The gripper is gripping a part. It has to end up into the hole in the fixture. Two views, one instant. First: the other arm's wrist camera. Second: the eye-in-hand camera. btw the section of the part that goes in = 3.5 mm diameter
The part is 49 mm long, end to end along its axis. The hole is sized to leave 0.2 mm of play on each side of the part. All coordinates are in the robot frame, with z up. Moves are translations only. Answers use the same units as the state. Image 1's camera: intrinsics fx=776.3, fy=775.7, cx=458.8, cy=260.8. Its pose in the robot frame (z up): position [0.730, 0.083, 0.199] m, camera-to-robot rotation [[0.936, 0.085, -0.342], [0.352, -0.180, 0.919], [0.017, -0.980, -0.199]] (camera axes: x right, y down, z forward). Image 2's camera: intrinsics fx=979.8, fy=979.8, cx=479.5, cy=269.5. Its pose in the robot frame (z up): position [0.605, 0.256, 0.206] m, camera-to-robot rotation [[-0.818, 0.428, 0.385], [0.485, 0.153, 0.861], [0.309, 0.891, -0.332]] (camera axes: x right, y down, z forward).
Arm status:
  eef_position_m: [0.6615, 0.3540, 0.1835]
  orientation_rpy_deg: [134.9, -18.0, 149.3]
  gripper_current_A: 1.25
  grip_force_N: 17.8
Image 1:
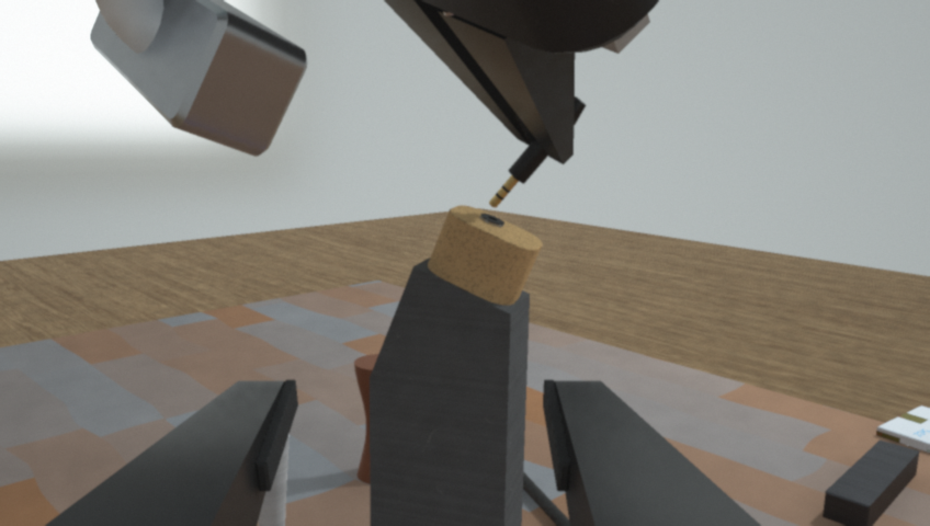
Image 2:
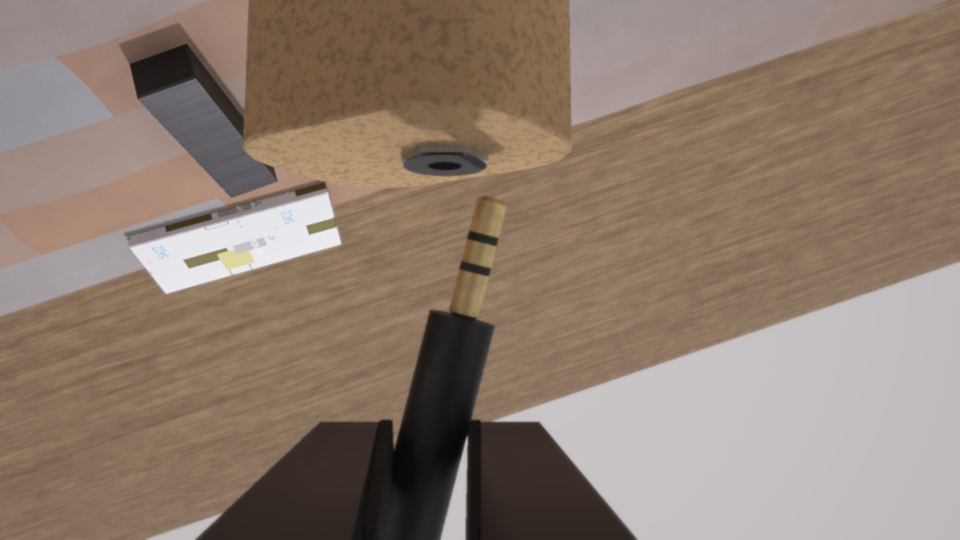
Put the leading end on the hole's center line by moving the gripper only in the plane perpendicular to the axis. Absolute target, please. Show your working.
Now at [0.6615, 0.3540, 0.1835]
Move by [0.0032, -0.0049, -0.0011]
x: 0.6615 + 0.0032 = 0.6647
y: 0.3540 - 0.0049 = 0.3491
z: 0.1835 - 0.0011 = 0.1824
Answer: [0.6647, 0.3491, 0.1824]
